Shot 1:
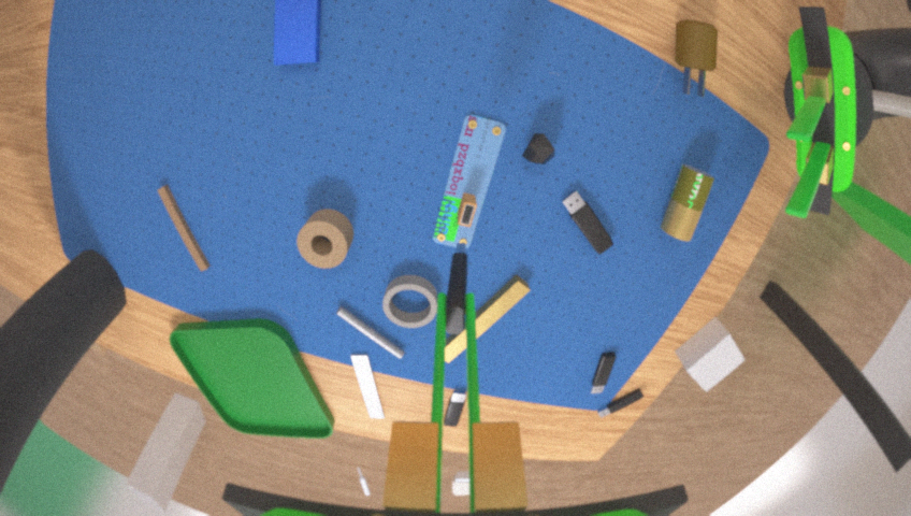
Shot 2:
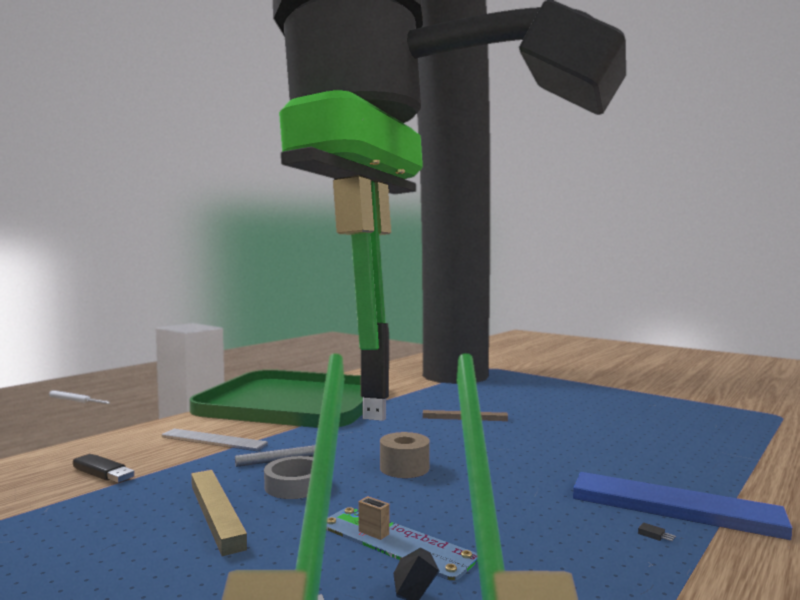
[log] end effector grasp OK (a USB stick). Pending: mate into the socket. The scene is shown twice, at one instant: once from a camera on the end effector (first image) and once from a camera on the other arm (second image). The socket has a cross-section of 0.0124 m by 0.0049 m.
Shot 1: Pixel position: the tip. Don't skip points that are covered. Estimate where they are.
(461, 252)

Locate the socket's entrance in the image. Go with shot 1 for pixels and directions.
(467, 214)

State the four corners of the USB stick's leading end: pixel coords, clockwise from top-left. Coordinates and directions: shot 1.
(456, 242), (465, 242), (465, 263), (456, 262)

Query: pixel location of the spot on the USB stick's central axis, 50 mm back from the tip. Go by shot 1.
(454, 316)

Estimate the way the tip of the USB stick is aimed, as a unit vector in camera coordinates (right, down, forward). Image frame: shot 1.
[0.06, -0.52, 0.85]

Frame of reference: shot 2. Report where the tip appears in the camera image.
(374, 419)

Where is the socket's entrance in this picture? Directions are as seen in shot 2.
(374, 502)

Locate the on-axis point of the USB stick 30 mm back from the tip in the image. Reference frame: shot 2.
(374, 364)

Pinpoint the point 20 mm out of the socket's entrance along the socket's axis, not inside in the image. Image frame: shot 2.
(374, 467)

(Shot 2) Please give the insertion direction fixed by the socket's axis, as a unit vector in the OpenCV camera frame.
[0.00, 0.99, 0.10]

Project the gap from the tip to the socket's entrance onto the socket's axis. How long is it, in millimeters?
44.8 mm

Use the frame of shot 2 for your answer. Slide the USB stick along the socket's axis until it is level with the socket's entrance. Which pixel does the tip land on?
(374, 498)

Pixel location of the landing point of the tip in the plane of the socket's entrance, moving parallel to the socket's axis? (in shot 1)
(458, 217)

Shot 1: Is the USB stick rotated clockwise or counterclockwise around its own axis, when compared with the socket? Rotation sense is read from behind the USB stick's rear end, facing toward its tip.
counterclockwise

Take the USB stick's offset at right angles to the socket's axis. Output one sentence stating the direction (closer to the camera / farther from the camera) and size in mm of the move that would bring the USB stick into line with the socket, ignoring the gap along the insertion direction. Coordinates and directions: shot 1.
Move it 1.5 mm closer to the camera.

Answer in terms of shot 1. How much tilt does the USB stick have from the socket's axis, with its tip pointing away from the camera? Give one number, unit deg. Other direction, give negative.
-1.3

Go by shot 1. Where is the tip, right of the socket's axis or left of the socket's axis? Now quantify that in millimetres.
left, 5.5 mm

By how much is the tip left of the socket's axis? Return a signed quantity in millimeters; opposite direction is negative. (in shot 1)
5.5
